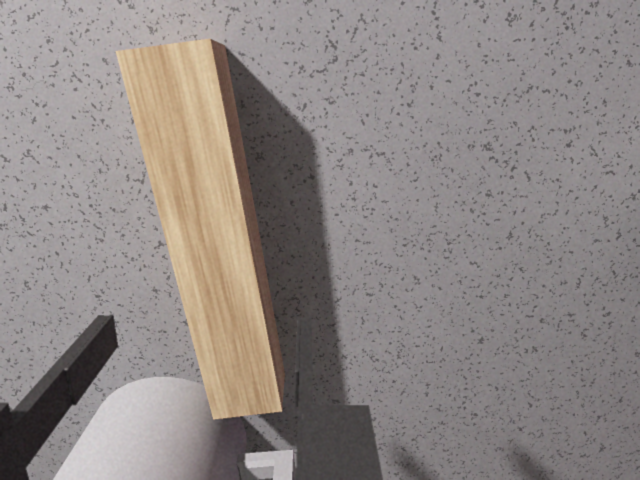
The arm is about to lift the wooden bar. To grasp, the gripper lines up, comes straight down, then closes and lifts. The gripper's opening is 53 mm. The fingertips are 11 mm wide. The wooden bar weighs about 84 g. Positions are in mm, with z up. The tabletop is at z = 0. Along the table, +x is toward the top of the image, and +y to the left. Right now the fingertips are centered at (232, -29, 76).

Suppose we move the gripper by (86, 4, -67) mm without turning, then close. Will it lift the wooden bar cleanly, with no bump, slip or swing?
No.

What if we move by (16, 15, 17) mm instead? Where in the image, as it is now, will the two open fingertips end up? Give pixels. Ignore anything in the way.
(12, 310) and (232, 313)

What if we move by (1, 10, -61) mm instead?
(153, 249) and (277, 251)
